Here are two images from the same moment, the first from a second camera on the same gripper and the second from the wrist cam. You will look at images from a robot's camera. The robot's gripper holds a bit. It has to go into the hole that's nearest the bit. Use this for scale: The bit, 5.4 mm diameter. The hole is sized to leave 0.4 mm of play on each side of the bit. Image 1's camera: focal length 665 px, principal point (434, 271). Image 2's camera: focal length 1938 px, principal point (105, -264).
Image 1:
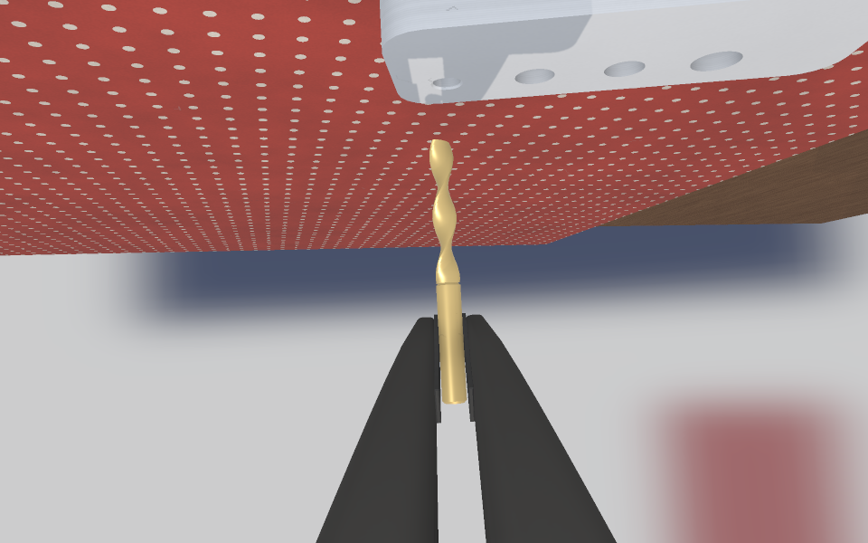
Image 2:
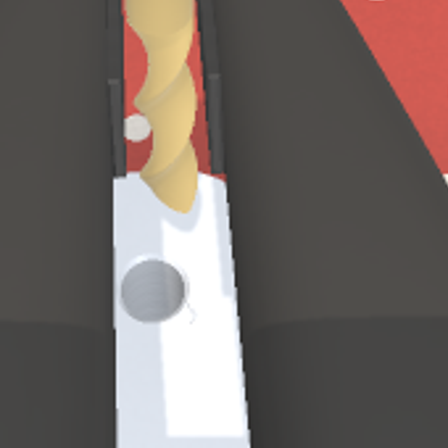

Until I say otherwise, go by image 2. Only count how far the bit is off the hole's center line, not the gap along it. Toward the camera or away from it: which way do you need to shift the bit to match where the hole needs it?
Toward
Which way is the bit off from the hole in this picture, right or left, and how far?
Right, 2.2 mm
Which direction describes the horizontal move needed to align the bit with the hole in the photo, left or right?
Left
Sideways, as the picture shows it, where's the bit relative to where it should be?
Too far right
